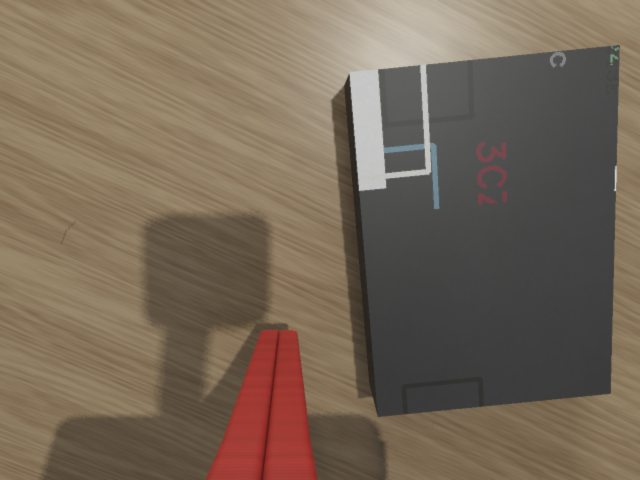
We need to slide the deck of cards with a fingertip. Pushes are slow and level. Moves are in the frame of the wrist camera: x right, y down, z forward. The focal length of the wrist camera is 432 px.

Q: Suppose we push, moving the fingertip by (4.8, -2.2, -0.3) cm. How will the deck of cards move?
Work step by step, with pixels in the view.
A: The push goes from (279, 337) to (443, 262).
In the view, it goes mostly right.
The center of mass is at (476, 238). Projected to the push's height, it's at (484, 242).
The push's line passes through the center of mass.
Pushing right, through the center of mass, slides it with almost no turn.
Answer: It slides along with almost no turn.

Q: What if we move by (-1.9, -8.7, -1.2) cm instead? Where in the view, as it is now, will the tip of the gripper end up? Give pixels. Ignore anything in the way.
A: (206, 26)
